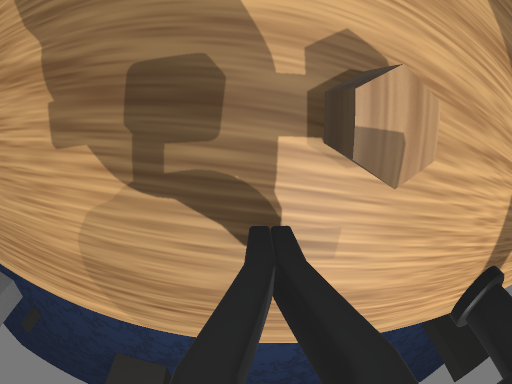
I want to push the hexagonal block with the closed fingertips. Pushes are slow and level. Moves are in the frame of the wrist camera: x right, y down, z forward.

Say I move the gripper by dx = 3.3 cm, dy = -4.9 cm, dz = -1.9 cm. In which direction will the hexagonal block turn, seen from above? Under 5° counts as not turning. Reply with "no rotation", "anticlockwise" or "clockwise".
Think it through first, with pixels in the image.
The push goes from (269, 246) to (354, 131).
In the image, it goes mostly up.
The center of mass is at (380, 123). Projected to the push's height, it's at (374, 121).
The push's line passes left of the center of mass.
Pushing up, left of the center of mass, turns it clockwise.
Answer: clockwise
